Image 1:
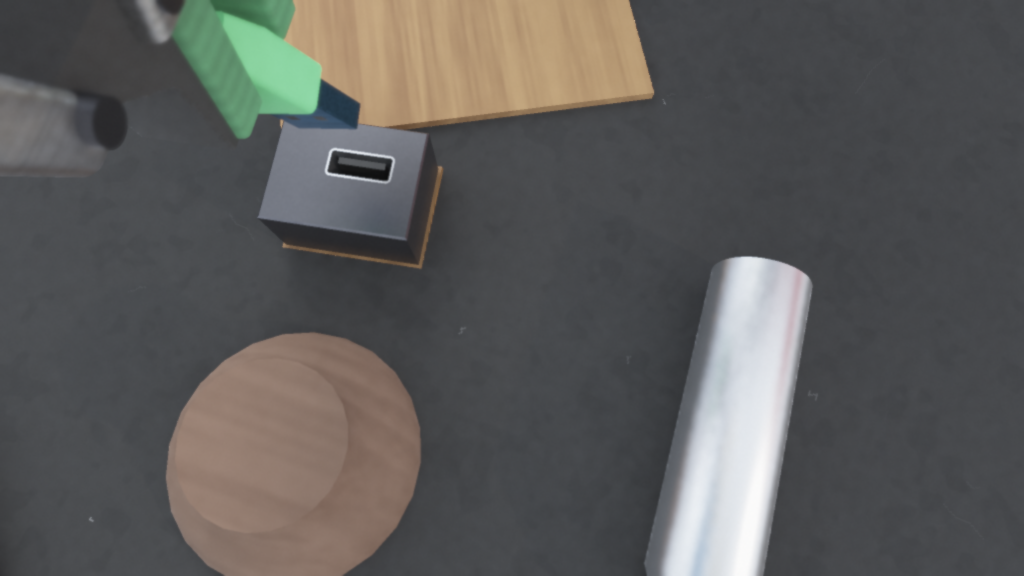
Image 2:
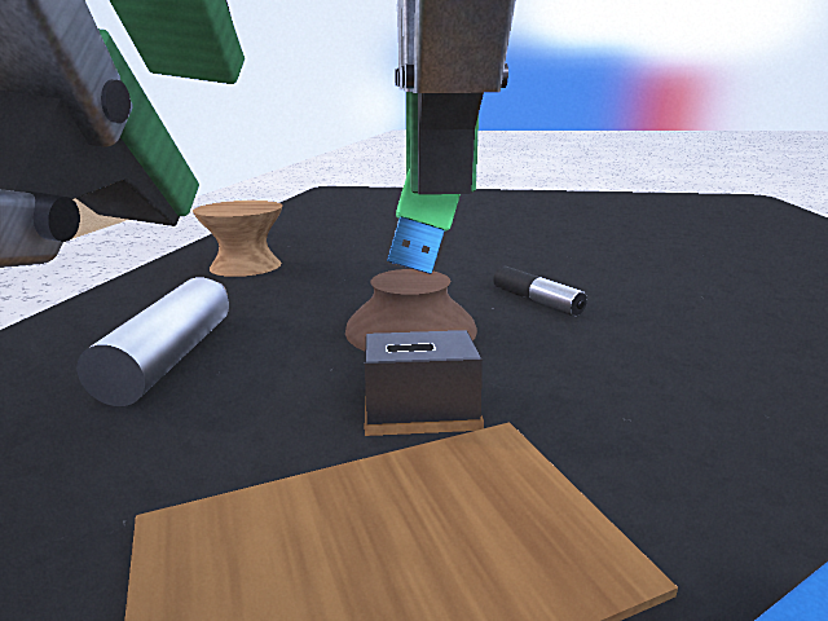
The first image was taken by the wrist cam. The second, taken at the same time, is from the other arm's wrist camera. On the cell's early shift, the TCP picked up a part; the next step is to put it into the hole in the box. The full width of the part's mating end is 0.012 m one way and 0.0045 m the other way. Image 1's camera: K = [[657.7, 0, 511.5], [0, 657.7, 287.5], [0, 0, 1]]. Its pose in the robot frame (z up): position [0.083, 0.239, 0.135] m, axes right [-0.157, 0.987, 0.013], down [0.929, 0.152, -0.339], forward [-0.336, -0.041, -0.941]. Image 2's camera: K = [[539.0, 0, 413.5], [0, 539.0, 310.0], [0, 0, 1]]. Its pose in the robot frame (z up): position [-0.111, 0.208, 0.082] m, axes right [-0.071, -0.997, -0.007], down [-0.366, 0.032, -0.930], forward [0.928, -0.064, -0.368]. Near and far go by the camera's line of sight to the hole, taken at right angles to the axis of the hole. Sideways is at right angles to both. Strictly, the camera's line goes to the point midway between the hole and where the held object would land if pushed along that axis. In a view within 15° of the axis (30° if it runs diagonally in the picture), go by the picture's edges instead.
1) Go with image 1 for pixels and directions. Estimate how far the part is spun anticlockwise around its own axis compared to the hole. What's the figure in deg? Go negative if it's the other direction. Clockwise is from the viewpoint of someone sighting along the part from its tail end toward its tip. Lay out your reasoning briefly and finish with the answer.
Across its tip, its midline runs from (327, 129) to (331, 103)
Matched to the hole, that would run from (327, 129) to (331, 103)
So it's rolled about 0°
Final answer: 0
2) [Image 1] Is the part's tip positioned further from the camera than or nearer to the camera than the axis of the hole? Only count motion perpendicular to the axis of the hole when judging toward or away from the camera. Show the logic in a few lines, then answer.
Image 1: tip at (329, 116), hole at (360, 165)
Image 2: tip at (408, 267), hole at (410, 347)
Let g be the gap along the axis, d the offset away from image 1's camera, and s the offset to the right in image 1
s ≈ -0.6 mm
In image 1 it looks 9.4 mm out along the axis: 0.47 g + 0.88 d = 9.4
In image 2 it looks 20.9 mm out along the axis: 0.94 g - 0.26 d - 0.23 s = 20.9
Solving: g = 21.8 mm, d = -1.0 mm
Final answer: Nearer
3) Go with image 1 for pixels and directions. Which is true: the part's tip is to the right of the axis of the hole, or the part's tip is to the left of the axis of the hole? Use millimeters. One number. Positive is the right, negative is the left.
-0.6
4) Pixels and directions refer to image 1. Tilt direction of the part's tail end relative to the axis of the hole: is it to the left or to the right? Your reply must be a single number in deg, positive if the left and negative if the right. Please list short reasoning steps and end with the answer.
Tip at (329, 116)
10 mm back along its center line: (290, 94)
If it were straight, that would be at (311, 83)
The difference has a component of 24.0 px to the left
At about 6.57 px/mm, that's 24.0 / 6.57 = 3.7 mm
Its tail end leans asin(3.7 / 10) = 22° that way, so its tip points to the right
Final answer: 22
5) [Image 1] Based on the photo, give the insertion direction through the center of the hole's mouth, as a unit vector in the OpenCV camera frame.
[0.00, 0.25, 0.97]
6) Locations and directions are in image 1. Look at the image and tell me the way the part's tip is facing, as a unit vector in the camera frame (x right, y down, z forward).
[0.34, 0.09, 0.94]
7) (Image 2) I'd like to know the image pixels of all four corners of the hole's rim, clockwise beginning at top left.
(386, 345), (432, 343), (434, 350), (387, 352)
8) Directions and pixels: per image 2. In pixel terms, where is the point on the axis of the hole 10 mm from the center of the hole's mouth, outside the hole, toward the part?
(409, 312)
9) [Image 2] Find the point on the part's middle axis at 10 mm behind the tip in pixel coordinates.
(419, 230)
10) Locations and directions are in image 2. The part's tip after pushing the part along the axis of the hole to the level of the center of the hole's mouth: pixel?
(410, 346)
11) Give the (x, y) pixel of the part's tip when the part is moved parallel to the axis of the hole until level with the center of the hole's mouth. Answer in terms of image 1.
(359, 170)
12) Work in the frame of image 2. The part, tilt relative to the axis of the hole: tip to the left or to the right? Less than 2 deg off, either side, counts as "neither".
Left
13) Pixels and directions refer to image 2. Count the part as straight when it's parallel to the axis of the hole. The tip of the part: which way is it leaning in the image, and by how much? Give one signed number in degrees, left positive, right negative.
17°
